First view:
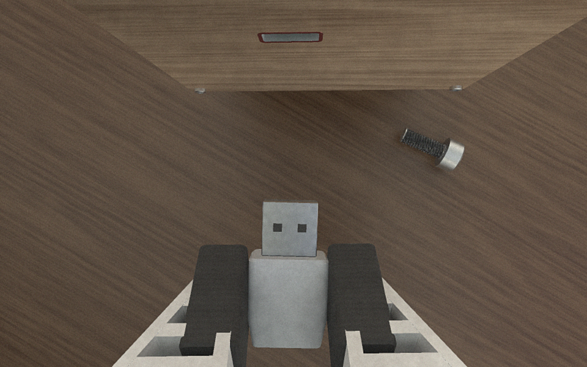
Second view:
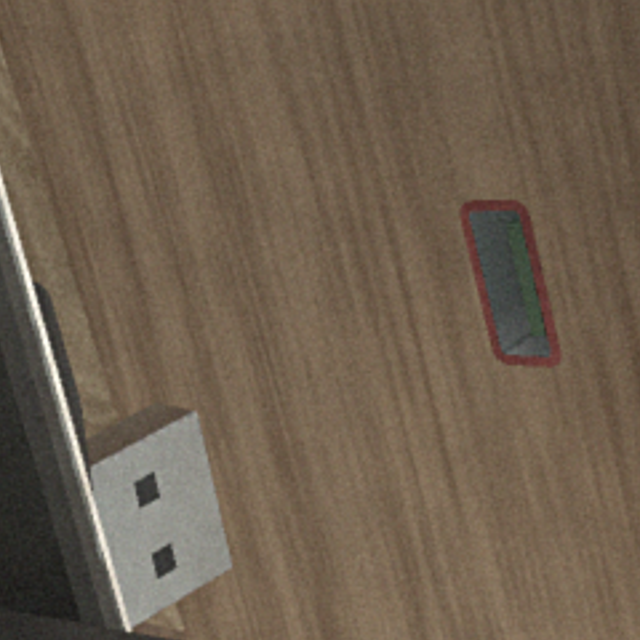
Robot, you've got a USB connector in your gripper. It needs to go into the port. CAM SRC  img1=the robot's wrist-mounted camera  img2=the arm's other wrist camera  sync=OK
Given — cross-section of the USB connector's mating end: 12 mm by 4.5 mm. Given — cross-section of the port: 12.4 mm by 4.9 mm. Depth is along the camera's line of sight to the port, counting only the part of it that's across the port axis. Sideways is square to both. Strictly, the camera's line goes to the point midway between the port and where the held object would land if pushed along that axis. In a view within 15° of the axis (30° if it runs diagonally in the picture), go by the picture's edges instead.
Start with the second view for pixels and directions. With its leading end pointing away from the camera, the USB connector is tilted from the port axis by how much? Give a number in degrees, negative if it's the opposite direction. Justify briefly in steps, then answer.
Leading end at (195, 484)
10 mm back along its center line: (85, 546)
If it were straight, that would be at (90, 551)
The difference has a component of 1.9 px farther from the camera
At about 7.83 px/mm, that's 1.9 / 7.83 = 0.2 mm
Its rear end leans asin(0.2 / 10) = 1° that way, so its leading end points closer to the camera
Final answer: -1
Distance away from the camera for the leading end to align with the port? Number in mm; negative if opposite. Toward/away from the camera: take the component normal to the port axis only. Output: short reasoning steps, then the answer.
The second view: leading end at (195, 484), port at (510, 284)
The first view: leading end at (290, 200), port at (290, 37)
Let g be the gap along the axis, d the offset away from the second view's camera, and s the offset downward in the second view
s ≈ -0.1 mm
In the second view it looks 24.7 mm out along the axis: 0.69 g + 0.73 d = 24.7
In the first view it looks 33.9 mm out along the axis: 0.95 g + 0.28 d - 0.16 s = 33.9
Solving: g = 35.6 mm, d = 0.2 mm
Final answer: -0.2
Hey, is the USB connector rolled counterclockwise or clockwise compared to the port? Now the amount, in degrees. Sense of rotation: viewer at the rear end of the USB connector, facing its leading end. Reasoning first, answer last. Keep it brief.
Across its leading end, its midline runs from (177, 405) to (213, 561)
Matched to the port, that would run from (173, 404) to (217, 562)
So it's rolled about 4° clockwise
Final answer: clockwise, 4°
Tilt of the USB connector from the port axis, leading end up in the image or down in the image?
down
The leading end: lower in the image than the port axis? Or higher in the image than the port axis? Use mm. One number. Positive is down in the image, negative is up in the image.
-0.1
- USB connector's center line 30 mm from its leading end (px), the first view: (286, 334)
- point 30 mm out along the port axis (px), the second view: (253, 448)
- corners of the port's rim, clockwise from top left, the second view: (468, 211), (518, 210), (552, 357), (502, 354)
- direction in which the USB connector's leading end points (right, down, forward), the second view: [0.79, -0.39, 0.48]
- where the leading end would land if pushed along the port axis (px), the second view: (509, 283)
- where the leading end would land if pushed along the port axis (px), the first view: (290, 37)
